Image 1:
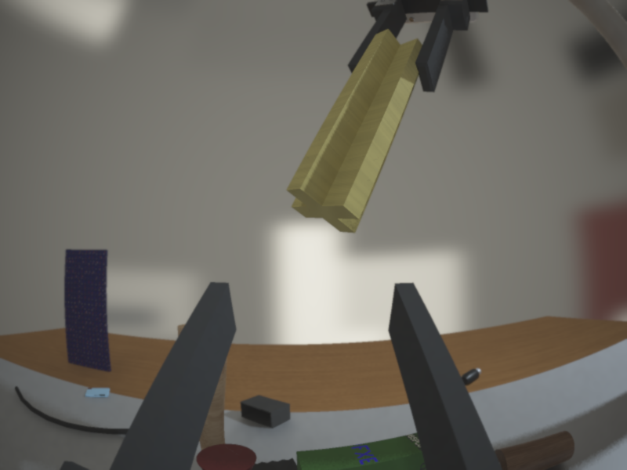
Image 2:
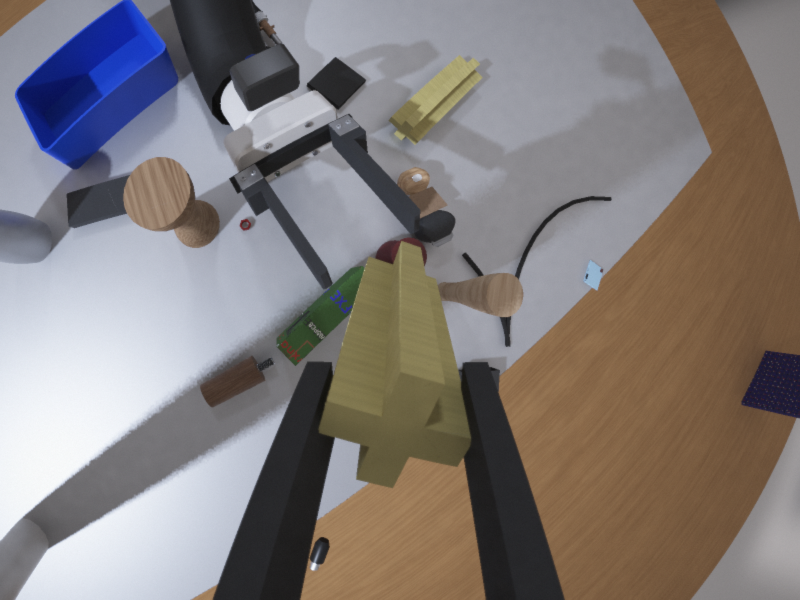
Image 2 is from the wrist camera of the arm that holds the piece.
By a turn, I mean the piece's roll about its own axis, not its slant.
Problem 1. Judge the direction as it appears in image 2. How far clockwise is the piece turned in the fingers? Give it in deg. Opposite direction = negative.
19
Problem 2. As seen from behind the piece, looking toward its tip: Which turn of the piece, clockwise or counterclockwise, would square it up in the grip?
Counterclockwise
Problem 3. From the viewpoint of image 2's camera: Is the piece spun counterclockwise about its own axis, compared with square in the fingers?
No
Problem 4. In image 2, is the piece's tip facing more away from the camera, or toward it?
Away
